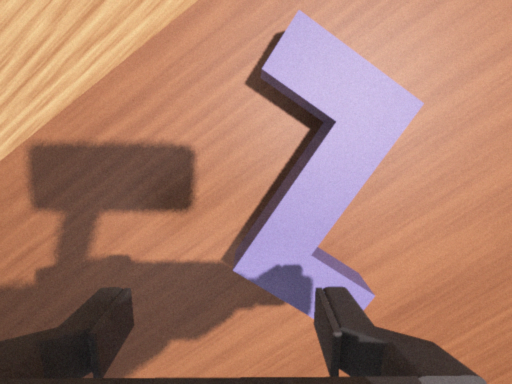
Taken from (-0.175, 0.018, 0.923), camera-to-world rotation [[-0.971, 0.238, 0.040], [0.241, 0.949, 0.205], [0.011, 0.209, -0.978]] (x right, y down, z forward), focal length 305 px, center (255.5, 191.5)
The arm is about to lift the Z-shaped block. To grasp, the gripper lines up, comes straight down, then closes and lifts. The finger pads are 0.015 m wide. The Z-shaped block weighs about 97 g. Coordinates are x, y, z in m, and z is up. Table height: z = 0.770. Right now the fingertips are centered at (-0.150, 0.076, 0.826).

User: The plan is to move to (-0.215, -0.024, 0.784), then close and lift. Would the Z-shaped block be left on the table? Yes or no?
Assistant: Yes

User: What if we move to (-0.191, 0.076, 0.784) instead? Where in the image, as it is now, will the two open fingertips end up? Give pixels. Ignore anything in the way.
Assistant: (247, 237) and (379, 236)

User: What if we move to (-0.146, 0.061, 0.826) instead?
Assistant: (107, 271) and (293, 271)

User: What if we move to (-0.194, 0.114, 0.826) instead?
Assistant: (279, 368) and (449, 367)
